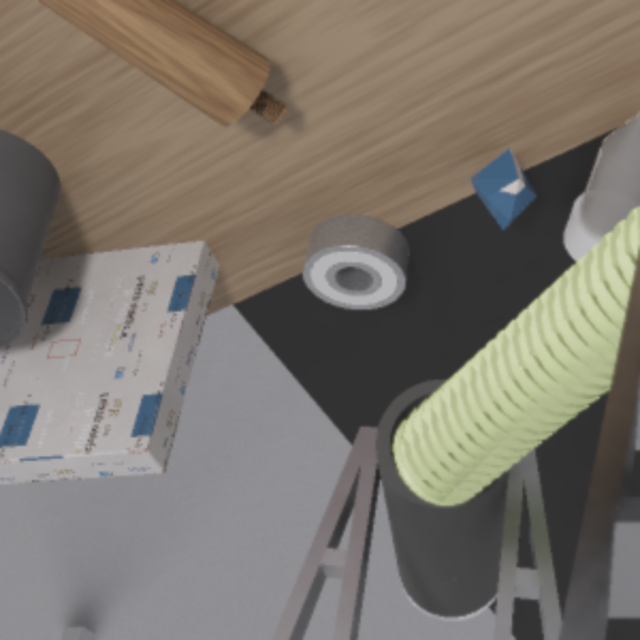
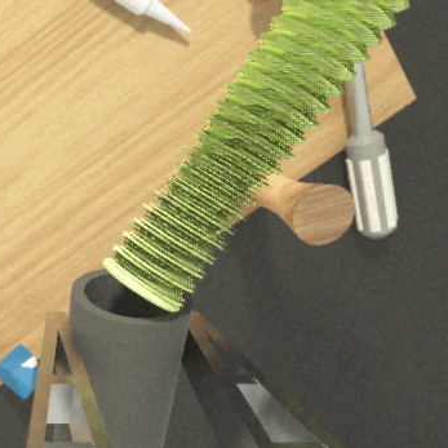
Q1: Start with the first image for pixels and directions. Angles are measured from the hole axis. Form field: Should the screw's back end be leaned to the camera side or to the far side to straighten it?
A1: The back end should be leaned 3° to the camera side.
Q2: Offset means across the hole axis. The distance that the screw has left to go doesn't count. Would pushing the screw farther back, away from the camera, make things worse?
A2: No
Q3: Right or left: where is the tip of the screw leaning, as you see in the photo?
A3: left
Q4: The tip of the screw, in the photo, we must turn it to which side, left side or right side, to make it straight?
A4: right
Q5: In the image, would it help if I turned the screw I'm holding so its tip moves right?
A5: Yes
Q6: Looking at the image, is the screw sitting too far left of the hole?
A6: Yes
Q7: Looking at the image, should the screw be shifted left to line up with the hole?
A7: No
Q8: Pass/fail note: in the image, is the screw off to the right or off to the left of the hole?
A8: Off to the left
